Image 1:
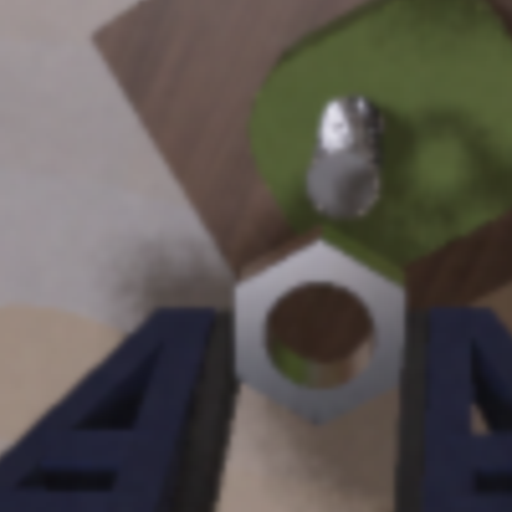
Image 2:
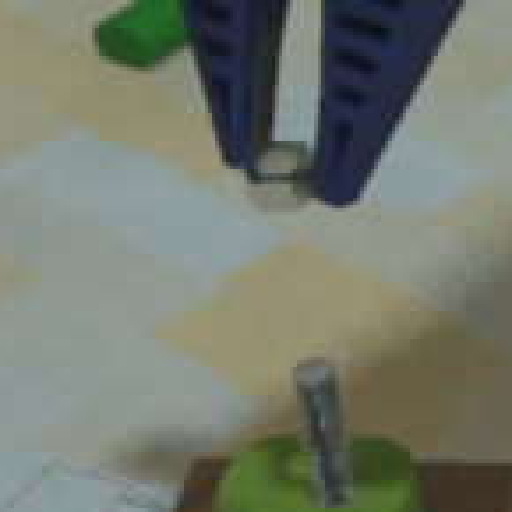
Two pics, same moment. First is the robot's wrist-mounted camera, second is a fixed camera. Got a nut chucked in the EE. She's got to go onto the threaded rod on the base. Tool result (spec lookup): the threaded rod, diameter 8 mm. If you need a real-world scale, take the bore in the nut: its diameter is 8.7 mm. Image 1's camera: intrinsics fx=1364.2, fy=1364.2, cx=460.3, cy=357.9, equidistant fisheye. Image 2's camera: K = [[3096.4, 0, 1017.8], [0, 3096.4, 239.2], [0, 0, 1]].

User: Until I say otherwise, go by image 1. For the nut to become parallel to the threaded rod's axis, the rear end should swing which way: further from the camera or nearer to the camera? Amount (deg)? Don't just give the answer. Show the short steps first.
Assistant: If it were straight, the nut would be seen about 21° from end-on
It's seen about 16° from end-on
Its rear end leans 21 - 16 = 5° nearer to the camera, so its leading end points further from the camera
So: further, 5 deg
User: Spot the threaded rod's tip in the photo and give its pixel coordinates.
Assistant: (342, 185)
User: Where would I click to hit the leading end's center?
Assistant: (323, 312)
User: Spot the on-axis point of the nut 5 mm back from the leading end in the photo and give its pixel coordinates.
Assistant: (320, 329)
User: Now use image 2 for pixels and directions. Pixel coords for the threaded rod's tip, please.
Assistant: (313, 368)
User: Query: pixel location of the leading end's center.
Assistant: (285, 191)
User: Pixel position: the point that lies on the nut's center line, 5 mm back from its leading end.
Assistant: (280, 169)
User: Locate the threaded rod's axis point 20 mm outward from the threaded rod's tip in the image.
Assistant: (299, 281)
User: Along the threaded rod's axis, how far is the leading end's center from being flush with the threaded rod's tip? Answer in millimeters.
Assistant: 39.6 mm
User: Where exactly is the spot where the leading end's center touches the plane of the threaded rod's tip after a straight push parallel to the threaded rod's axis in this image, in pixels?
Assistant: (312, 368)
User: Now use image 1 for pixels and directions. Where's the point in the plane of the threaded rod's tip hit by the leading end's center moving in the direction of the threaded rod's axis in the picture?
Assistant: (344, 185)
